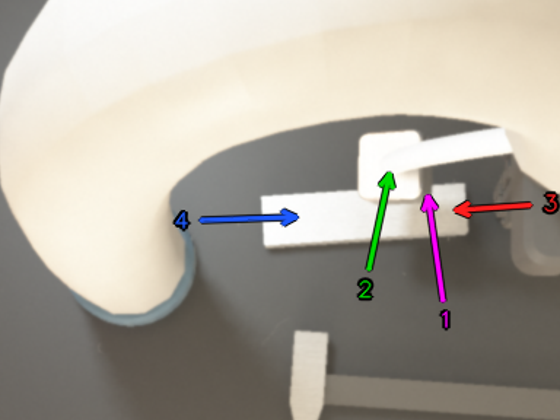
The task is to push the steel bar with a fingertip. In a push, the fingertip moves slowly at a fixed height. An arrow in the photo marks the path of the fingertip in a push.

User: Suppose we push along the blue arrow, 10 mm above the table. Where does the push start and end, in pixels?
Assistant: From (201, 220) to (295, 217)

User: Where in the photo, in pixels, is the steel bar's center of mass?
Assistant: (364, 215)

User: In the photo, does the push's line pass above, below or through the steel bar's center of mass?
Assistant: Through it

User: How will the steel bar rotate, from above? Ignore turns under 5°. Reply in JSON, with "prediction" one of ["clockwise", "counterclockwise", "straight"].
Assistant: {"prediction": "straight"}
